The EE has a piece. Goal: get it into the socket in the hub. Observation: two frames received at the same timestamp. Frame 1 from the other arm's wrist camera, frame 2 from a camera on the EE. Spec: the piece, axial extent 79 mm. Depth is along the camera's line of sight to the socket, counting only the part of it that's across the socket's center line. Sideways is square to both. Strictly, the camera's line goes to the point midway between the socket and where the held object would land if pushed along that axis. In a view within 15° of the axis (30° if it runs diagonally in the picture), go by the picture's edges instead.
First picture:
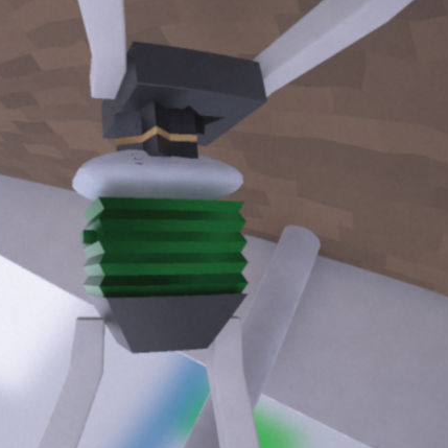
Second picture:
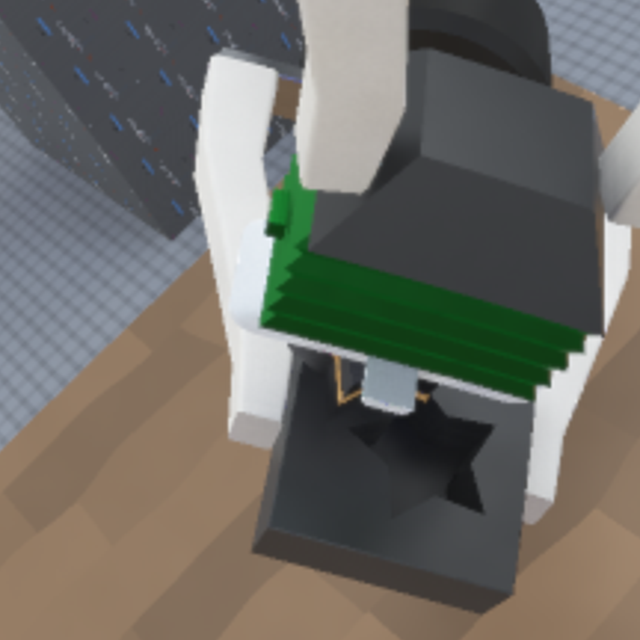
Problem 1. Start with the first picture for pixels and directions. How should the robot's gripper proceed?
Move the piece 11.4 mm right and 17.8 mm to the far side. Then guide it straight in.
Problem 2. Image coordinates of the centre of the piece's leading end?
[153, 115]
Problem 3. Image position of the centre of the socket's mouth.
[184, 123]
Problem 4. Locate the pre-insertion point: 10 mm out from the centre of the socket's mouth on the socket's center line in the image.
[187, 146]
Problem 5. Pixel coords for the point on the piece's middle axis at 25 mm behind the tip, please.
[159, 184]
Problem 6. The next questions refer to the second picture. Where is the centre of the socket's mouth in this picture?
[427, 450]
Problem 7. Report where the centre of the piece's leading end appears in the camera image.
[356, 366]
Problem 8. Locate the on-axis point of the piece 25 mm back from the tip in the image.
[395, 307]
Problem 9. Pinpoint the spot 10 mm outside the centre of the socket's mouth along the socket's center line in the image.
[445, 431]
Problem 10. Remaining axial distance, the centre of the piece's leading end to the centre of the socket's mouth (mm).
3.4 mm
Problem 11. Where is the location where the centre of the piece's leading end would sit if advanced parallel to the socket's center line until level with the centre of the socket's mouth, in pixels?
[352, 374]
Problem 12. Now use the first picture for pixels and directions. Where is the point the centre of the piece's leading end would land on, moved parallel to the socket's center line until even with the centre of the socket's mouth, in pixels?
[153, 106]
